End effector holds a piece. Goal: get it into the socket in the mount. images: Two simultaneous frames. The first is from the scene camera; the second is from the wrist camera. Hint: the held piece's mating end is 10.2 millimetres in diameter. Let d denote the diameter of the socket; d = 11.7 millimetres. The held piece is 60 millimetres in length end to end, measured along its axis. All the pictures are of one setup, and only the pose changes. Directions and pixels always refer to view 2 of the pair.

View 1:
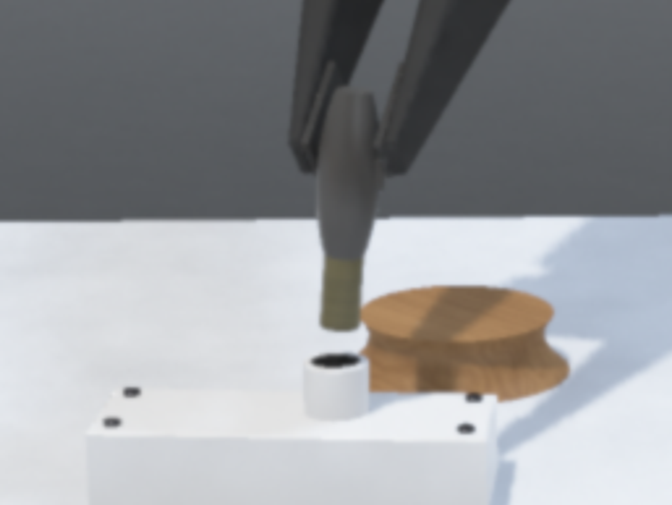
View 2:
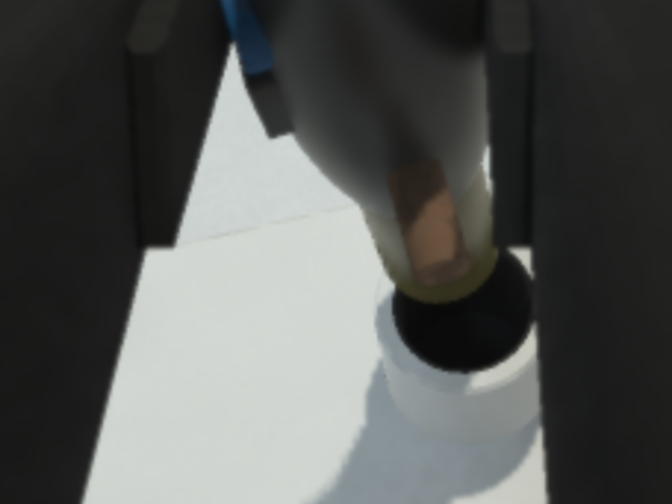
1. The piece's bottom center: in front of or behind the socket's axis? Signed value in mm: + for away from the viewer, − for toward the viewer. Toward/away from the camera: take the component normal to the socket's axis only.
1.4
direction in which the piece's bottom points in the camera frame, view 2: [0.11, 0.55, 0.83]

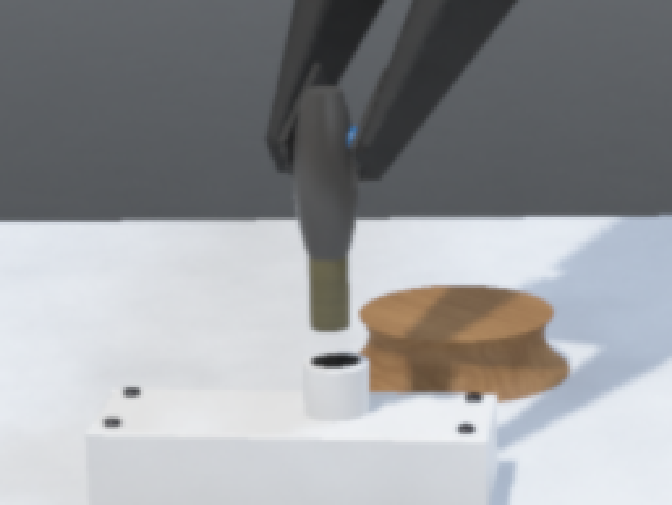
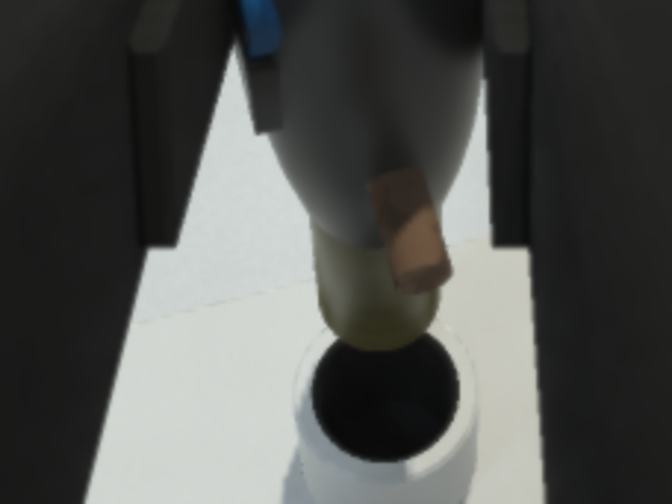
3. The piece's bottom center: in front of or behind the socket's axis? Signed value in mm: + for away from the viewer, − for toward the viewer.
3.9
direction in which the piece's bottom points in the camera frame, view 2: [-0.01, 0.63, 0.77]

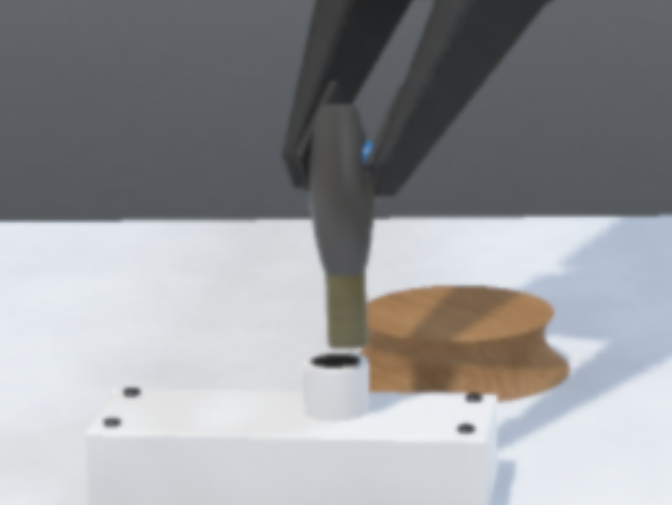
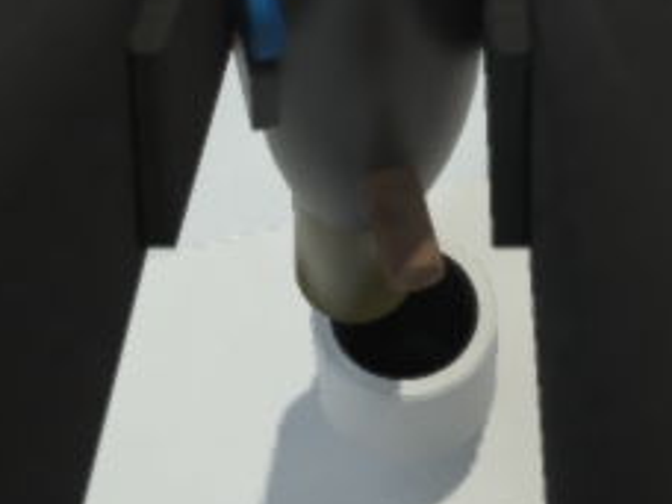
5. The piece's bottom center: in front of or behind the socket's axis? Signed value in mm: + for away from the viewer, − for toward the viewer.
1.9
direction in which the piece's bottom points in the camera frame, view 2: [-0.06, 0.58, 0.81]

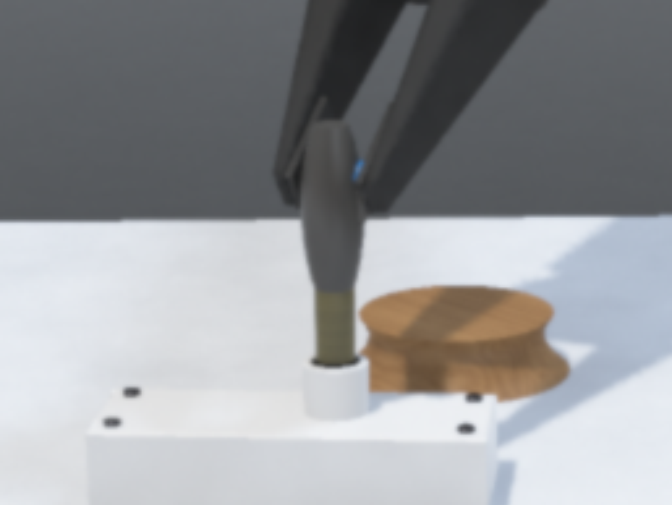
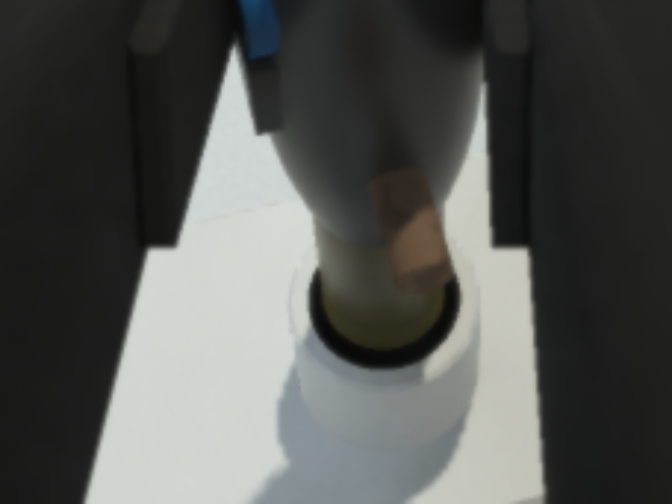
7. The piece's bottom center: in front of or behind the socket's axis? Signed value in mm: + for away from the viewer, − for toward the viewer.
0.0
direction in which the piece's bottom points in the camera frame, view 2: [0.00, 0.63, 0.78]
